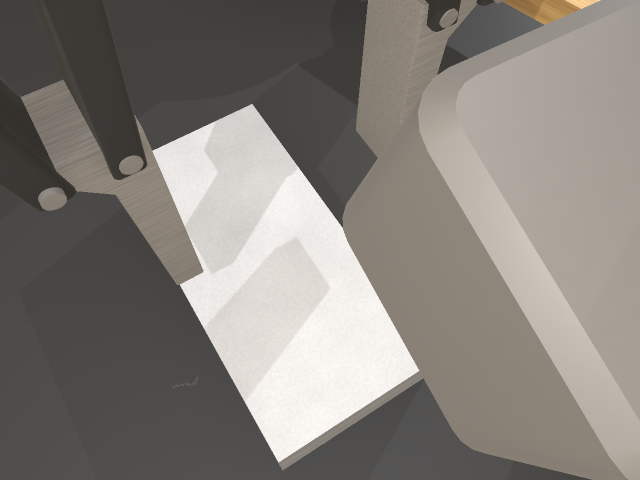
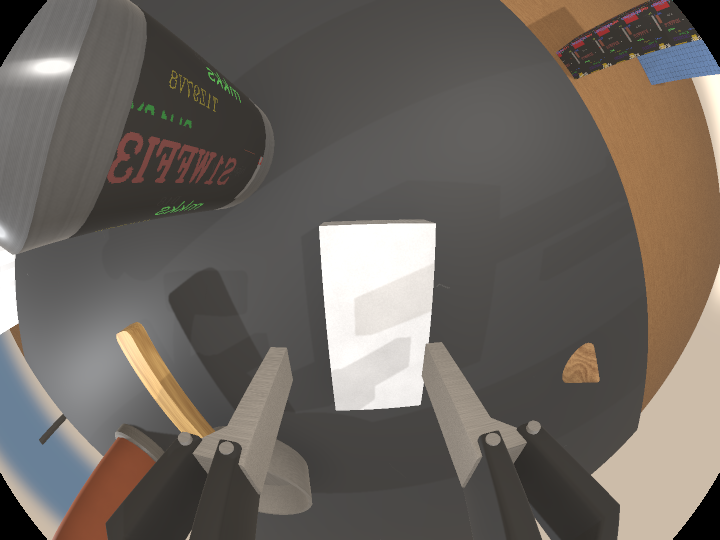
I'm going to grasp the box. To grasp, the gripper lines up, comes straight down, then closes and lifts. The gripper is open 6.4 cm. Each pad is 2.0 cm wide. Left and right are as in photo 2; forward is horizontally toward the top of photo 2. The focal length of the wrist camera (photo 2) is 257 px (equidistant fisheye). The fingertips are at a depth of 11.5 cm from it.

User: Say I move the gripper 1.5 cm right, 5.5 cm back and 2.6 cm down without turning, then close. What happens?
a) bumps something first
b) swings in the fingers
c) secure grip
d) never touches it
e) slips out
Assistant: c
